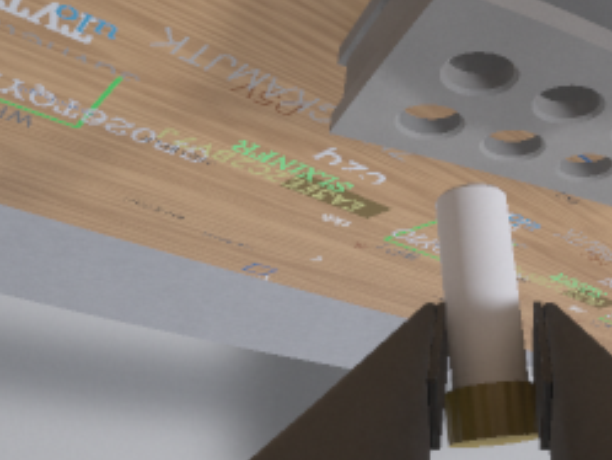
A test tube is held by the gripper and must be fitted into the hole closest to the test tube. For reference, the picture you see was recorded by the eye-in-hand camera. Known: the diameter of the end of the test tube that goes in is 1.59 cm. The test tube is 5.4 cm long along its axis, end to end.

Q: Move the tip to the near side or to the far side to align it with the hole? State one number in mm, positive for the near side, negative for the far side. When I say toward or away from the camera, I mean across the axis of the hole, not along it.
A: 0.9

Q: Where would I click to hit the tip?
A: (470, 197)

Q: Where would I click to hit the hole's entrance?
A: (479, 75)

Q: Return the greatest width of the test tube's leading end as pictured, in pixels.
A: 64 px

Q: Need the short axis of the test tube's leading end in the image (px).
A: 27 px

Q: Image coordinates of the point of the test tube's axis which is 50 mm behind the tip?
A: (494, 421)

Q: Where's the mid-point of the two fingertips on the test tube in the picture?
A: (490, 333)

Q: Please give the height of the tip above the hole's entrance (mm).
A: 32.4 mm

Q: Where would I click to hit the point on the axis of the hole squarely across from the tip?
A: (478, 196)

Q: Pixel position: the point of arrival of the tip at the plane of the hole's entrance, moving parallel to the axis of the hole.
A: (471, 77)

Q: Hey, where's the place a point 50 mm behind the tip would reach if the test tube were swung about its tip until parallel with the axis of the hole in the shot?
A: (468, 423)

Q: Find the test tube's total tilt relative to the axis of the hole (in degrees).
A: 6.2 deg
